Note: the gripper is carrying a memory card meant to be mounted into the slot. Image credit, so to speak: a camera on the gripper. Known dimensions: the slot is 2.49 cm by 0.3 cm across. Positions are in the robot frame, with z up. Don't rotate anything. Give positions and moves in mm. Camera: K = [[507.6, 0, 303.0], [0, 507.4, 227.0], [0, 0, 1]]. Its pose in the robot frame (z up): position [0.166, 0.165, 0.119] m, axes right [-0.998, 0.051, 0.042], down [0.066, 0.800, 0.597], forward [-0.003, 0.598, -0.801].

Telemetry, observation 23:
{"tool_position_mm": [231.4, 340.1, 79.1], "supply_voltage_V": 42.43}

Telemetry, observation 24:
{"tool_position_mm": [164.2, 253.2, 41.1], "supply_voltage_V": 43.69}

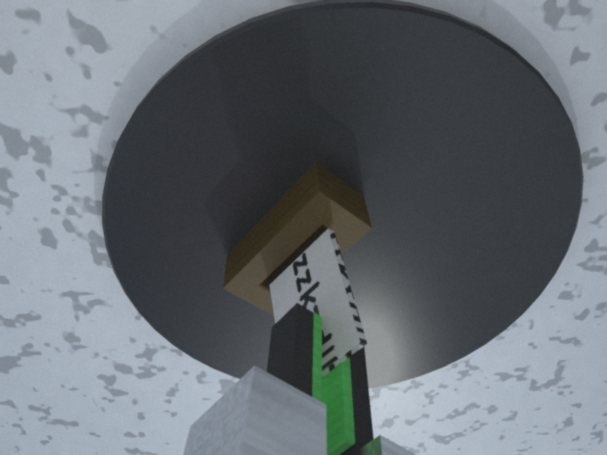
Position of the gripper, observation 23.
[231.4, 340.1, 79.1]
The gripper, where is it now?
[164.2, 253.2, 41.1]
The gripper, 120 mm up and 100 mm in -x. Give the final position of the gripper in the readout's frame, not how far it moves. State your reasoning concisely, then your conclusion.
Now at [164.2, 253.2, 41.1]
Move by [-100.0, 0.0, 120.0]
x: 164.2 - 100.0 = 64.2
y: 253.2 + 0.0 = 253.2
z: 41.1 + 120.0 = 161.1
Answer: [64.2, 253.2, 161.1]
